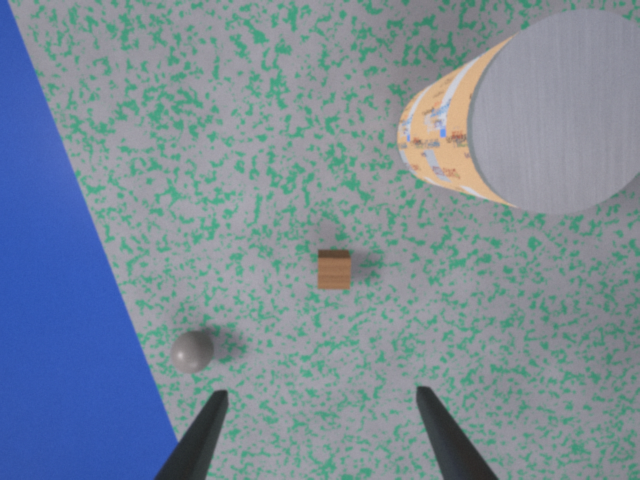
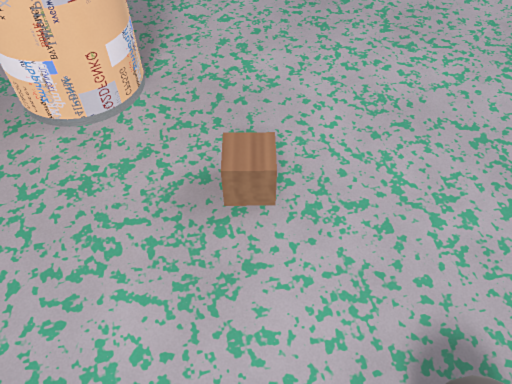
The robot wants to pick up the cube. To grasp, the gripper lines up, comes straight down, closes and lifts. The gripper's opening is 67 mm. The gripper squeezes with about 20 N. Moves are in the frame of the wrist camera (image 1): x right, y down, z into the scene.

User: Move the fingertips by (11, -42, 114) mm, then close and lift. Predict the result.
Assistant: It's held firmly, and lifts cleanly.
